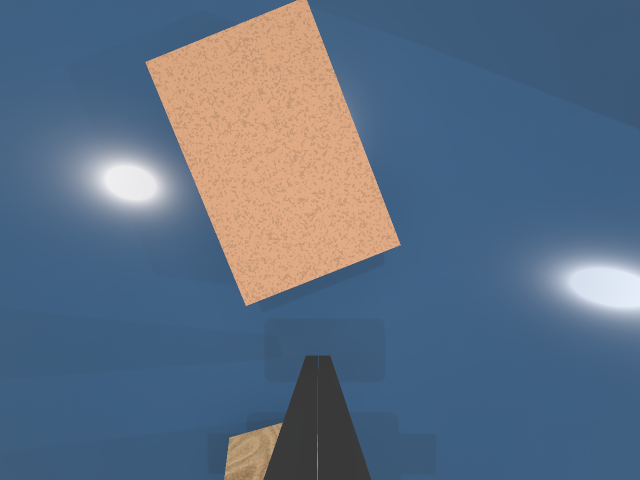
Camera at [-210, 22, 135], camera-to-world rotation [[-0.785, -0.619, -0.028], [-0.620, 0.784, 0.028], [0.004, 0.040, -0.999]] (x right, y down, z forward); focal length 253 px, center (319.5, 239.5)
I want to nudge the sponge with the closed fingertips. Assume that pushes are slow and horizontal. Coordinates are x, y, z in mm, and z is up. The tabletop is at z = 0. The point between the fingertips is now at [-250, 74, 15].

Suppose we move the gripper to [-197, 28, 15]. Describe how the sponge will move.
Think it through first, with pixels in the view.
The push goes from [318, 365] to [290, 223].
In the view, it goes mostly up.
The center of mass is at [280, 164].
The push's line passes through the center of mass.
Pushing up, through the center of mass, slides it with almost no turn.
Answer: It slides along with almost no turn.

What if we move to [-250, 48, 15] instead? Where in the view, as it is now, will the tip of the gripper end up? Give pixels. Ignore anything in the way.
[352, 324]

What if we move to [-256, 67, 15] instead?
[336, 361]

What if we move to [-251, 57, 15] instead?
[341, 338]
